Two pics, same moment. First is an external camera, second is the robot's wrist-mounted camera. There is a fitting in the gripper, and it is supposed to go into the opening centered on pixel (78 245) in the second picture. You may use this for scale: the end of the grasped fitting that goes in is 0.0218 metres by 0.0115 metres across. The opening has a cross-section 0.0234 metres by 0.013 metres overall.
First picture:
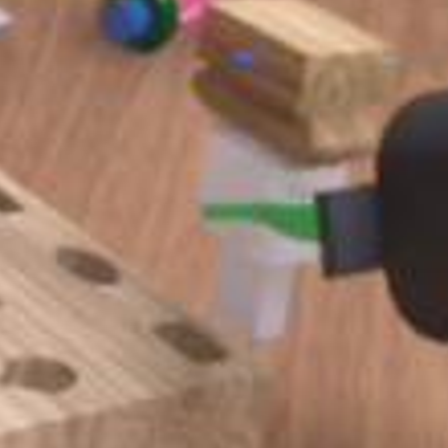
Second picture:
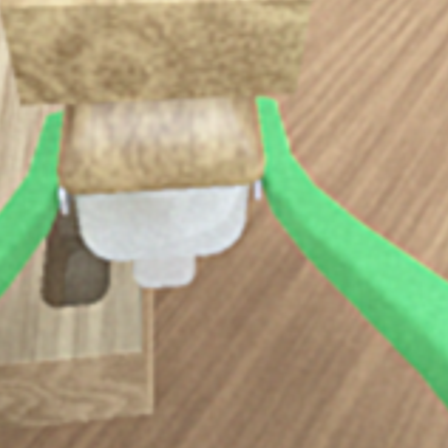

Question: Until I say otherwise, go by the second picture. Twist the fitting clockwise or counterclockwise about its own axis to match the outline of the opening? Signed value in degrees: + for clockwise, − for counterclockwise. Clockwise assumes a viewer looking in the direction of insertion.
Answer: 0
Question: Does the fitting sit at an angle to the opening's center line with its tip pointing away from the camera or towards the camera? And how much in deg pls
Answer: 1° towards
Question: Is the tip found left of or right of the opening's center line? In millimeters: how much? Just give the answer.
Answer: 17 mm right
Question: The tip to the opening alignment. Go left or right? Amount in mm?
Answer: 17 mm left
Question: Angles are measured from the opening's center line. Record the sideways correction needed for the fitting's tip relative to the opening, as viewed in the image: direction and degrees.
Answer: Right, 3°
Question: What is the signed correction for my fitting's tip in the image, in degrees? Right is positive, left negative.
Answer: 3°
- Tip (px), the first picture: [243, 322]
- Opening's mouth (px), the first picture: [190, 342]
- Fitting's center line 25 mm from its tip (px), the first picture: [260, 236]
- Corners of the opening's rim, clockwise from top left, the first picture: [144, 327], [183, 319], [236, 358], [197, 366]
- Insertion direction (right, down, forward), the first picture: [-0.16, 0.93, 0.33]
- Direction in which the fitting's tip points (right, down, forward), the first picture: [-0.18, 0.94, 0.29]
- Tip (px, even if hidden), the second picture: [164, 233]
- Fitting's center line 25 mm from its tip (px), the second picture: [162, 160]
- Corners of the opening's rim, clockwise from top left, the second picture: [50, 194], [113, 188], [109, 303], [37, 310]
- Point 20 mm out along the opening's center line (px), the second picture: [64, 193]
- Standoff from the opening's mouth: 3 mm
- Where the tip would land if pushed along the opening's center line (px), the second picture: [165, 240]
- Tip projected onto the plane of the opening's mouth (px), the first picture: [241, 332]
